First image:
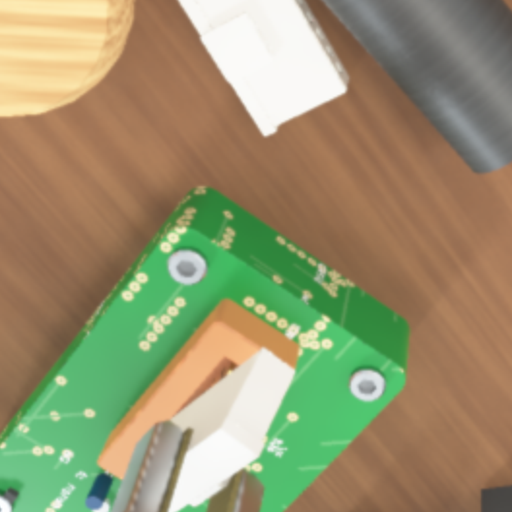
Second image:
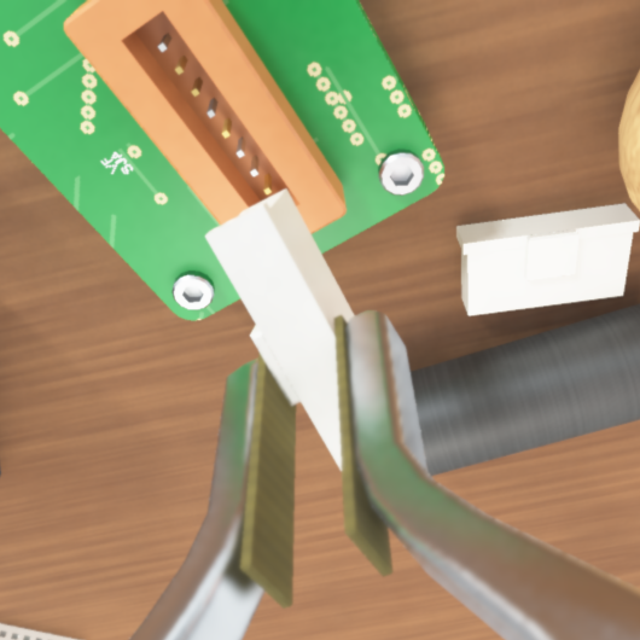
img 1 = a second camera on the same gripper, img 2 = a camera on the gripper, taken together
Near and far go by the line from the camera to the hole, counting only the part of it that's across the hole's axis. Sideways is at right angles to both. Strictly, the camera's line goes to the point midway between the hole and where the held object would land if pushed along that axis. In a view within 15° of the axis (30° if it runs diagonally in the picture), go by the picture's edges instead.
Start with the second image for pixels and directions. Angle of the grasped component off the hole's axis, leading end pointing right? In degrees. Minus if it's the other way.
+8
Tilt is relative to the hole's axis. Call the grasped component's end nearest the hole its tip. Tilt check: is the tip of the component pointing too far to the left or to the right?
right
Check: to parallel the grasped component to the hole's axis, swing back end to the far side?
Yes
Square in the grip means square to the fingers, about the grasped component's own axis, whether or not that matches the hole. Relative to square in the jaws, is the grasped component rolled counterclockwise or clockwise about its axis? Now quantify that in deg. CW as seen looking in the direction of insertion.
1 degree counterclockwise
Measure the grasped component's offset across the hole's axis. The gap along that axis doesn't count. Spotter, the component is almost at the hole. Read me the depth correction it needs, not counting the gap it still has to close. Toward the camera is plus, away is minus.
+14.2 mm
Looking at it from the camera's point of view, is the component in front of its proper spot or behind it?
behind
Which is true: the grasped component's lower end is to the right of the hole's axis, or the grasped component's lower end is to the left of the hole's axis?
Right
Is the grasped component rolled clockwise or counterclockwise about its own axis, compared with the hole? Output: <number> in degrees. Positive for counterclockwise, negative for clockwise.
-3
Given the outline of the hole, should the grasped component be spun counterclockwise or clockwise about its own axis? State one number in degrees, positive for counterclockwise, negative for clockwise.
+3
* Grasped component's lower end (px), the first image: (229,396)
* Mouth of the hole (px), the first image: (192,419)
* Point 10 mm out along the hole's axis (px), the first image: (178,460)
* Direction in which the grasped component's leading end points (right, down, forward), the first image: [0.25, -0.63, 0.74]
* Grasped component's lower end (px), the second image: (322,304)
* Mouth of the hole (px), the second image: (217,128)
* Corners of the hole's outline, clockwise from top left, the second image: (120,40), (162,10), (300,204), (262,226)
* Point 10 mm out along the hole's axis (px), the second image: (210,163)
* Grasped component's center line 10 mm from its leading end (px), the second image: (314,335)
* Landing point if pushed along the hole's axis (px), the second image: (316,237)
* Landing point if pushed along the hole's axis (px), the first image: (248,336)
